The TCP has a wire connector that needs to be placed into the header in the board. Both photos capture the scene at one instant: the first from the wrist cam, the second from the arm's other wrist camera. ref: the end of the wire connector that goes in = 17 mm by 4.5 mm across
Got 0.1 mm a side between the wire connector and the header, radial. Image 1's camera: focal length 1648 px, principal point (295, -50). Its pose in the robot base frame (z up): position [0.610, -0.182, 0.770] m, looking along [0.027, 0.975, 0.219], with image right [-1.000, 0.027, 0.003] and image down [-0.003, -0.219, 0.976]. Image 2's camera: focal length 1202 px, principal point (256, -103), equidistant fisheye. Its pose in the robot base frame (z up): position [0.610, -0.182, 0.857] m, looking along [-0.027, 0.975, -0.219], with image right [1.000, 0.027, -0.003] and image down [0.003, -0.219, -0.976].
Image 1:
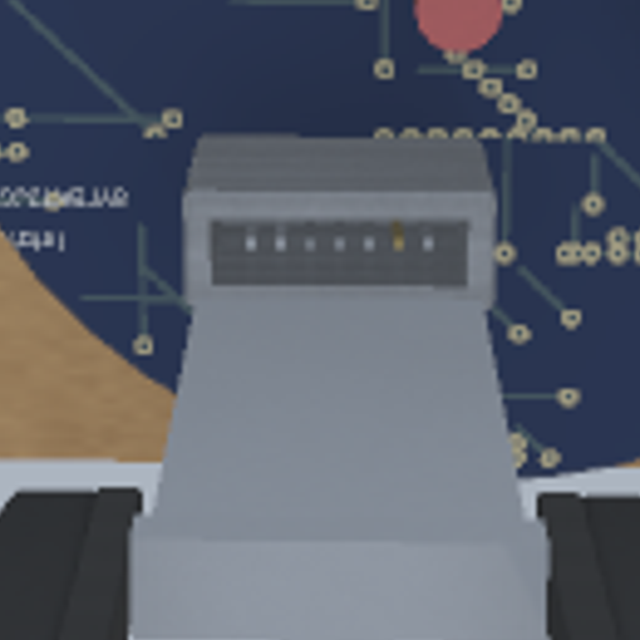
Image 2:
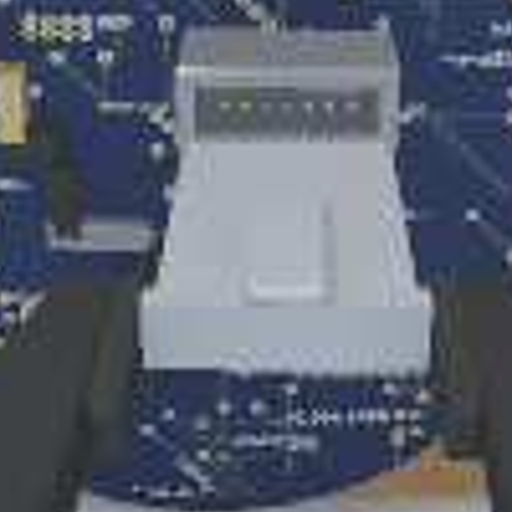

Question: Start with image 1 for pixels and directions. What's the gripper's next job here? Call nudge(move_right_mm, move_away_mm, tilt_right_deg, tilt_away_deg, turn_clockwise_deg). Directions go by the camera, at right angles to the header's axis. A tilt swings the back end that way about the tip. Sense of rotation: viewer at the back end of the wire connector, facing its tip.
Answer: nudge(0.0, 0.0, 0, 0, 0)
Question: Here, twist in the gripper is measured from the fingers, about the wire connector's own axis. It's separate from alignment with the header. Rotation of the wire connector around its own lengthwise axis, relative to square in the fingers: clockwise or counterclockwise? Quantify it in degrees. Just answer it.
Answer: 0 degrees
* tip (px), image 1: (338, 330)
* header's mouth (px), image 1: (339, 252)
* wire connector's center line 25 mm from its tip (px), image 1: (338, 576)
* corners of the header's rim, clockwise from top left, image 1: (209, 218), (469, 220), (467, 287), (210, 284)
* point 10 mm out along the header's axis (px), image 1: (338, 318)
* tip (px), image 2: (287, 166)
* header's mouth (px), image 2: (287, 112)
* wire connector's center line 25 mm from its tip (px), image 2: (285, 329)
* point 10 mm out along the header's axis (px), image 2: (287, 157)
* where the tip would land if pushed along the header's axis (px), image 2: (287, 112)
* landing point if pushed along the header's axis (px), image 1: (339, 252)
